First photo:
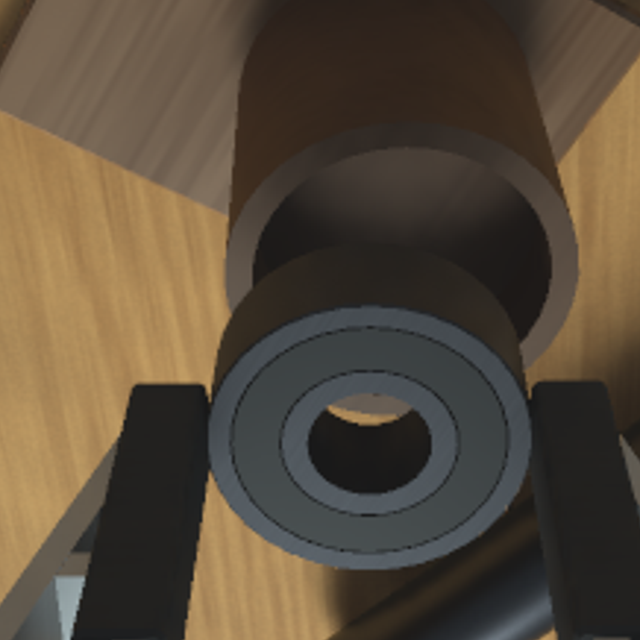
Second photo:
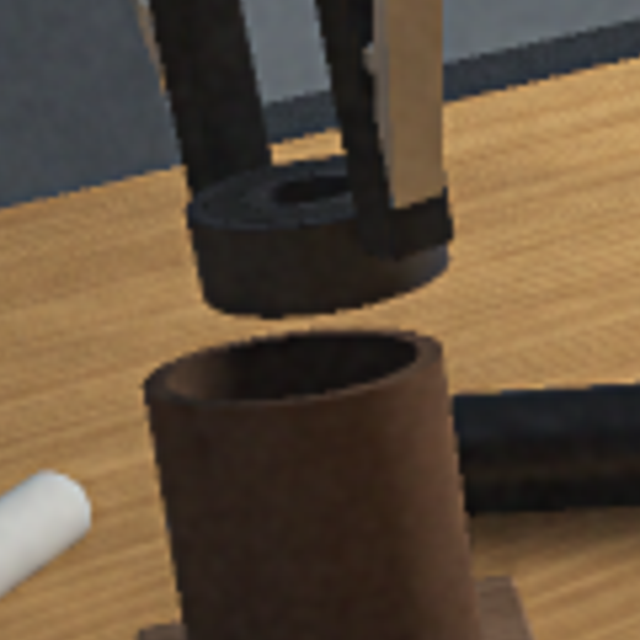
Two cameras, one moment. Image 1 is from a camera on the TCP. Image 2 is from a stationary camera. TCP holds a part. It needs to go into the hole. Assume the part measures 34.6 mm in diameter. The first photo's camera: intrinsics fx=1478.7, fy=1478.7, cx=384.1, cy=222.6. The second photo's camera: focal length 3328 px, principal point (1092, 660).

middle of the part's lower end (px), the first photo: (369, 376)
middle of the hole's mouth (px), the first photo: (402, 278)
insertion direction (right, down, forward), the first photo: [-0.05, -0.53, 0.84]
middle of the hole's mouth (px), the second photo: (293, 365)
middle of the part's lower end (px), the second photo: (327, 277)
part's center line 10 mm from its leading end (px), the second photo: (313, 209)
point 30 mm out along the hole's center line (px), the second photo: (262, 157)
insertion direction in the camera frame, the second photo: [0.06, 0.93, 0.35]
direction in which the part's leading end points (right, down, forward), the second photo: [0.09, 0.90, 0.42]
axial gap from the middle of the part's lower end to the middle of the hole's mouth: 12 mm
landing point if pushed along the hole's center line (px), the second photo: (339, 362)
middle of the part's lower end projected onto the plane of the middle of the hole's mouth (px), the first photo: (365, 312)

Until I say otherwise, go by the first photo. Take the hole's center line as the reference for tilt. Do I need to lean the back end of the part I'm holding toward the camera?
No.

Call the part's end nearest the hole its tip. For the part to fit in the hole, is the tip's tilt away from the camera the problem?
Yes

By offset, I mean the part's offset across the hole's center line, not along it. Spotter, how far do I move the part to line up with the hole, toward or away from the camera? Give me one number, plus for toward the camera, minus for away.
+4 mm

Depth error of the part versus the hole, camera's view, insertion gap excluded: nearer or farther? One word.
farther

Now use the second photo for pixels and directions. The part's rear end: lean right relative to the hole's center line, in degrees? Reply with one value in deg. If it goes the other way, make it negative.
-3

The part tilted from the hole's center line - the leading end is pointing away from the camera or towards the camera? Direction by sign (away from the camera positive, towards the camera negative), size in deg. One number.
4
